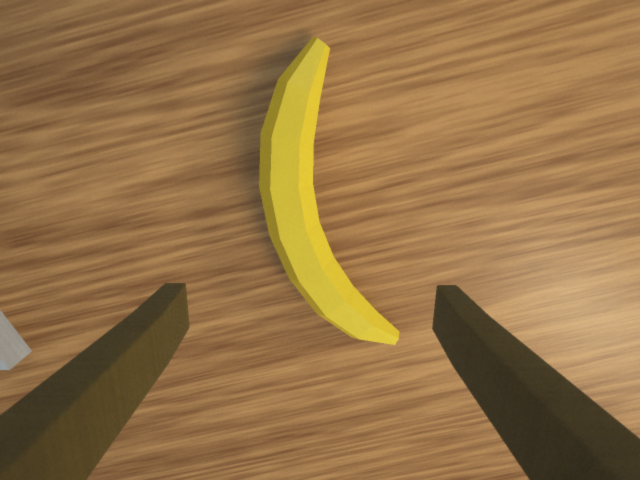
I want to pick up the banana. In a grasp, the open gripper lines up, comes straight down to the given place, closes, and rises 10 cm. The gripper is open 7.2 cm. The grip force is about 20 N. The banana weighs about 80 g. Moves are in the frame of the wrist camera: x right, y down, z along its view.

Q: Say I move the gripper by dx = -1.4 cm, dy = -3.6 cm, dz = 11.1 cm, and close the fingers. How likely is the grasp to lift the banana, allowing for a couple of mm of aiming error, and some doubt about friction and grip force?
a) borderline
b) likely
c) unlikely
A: a

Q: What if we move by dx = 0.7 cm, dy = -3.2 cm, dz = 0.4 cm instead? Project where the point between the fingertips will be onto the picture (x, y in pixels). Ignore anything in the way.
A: (336, 198)

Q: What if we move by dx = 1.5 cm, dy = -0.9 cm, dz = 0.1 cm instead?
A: (362, 275)

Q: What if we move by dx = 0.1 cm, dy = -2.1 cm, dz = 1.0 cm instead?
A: (314, 234)

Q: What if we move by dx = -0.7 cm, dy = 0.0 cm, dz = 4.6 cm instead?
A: (297, 288)
